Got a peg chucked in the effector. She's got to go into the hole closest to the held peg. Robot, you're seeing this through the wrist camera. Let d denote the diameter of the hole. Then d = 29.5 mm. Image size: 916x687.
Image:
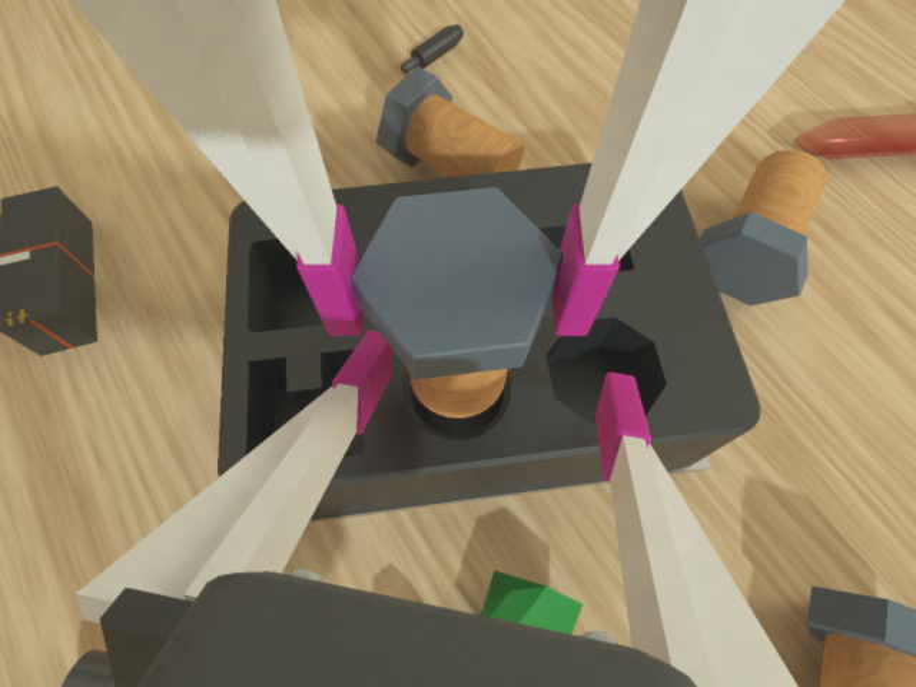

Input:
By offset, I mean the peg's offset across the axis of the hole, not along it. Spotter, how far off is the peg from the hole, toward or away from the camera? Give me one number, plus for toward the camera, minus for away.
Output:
-2.0 mm
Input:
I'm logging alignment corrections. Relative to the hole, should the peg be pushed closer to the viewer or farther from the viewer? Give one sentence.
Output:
It should be pushed closer to the viewer.
